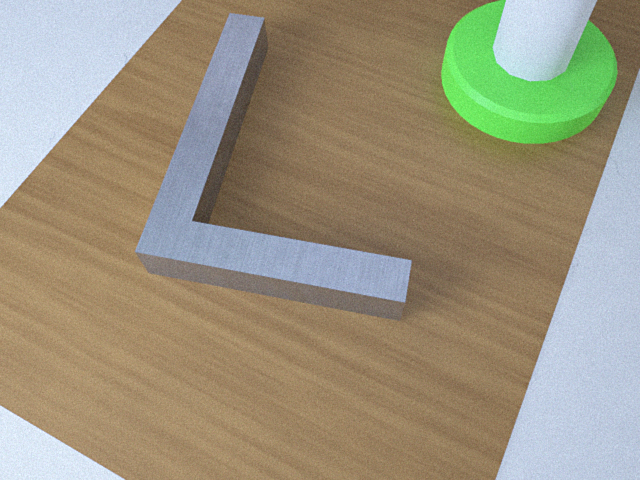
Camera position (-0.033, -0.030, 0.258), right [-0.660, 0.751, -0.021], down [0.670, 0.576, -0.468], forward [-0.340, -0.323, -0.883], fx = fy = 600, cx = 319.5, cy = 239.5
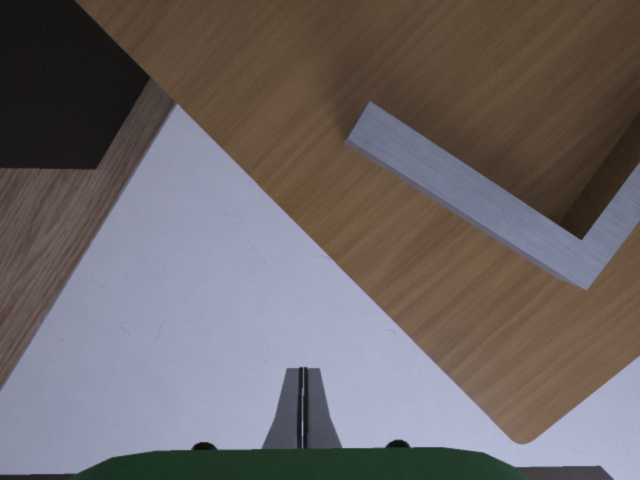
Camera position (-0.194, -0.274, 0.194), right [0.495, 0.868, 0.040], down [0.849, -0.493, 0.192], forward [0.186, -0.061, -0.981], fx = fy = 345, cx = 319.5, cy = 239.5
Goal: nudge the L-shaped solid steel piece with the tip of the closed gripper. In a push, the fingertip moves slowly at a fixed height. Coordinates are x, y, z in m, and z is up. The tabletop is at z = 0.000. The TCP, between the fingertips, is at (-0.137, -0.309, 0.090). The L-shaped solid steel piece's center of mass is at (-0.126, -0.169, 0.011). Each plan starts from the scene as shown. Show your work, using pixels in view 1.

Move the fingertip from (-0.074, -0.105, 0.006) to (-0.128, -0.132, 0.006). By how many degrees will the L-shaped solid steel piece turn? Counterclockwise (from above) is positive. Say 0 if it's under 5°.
Center of mass: (242, 185)
Path: (265, 347) to (302, 230)
Looking along the push, its line passes 0.034 m right of the center of mass.
Pushing on the right turns it counterclockwise.
Answer: 16

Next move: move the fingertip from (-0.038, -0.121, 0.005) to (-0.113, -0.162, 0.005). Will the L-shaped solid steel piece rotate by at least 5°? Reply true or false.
Center of mass: (242, 185)
Path: (180, 387) to (235, 217)
The line of the push goes through the center of mass.
That leaves almost no lever to turn it.
Answer: false
